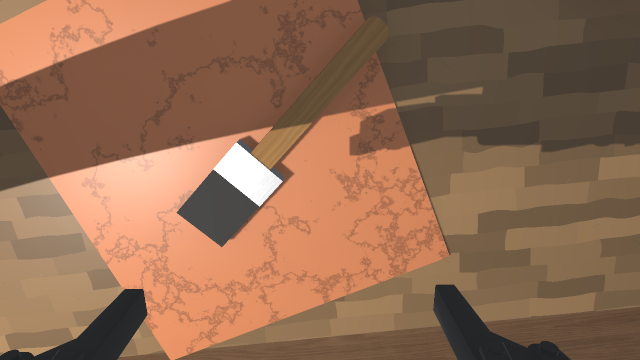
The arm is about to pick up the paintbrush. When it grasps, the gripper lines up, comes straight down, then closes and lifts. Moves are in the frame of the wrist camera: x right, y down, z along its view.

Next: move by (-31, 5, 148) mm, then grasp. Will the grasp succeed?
No

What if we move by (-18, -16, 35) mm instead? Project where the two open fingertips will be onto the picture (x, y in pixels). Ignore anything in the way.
(141, 243) and (372, 240)

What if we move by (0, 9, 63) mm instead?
(199, 281) and (399, 278)

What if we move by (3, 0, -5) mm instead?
(147, 306) and (445, 302)

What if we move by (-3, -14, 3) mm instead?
(141, 264) and (425, 260)

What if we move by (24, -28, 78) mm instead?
(248, 211) and (433, 209)

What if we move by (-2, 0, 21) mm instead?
(164, 286) and (415, 282)

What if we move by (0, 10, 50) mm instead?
(191, 289) and (404, 286)
